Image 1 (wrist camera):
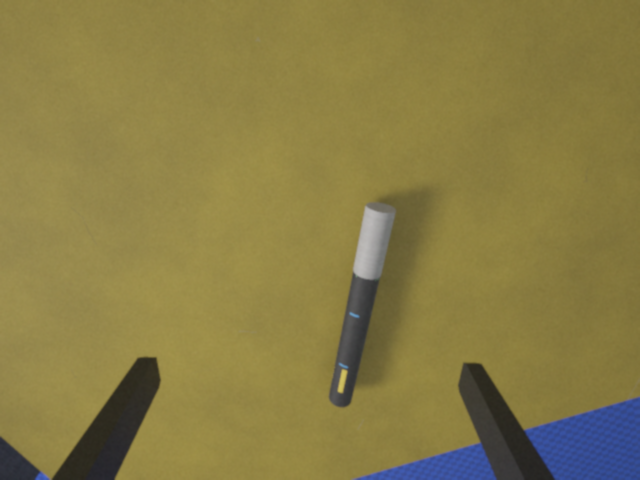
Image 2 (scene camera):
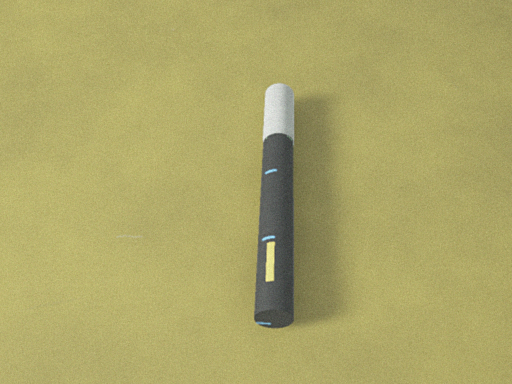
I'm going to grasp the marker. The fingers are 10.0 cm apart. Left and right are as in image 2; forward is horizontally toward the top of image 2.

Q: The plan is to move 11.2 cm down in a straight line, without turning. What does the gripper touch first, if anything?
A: The table
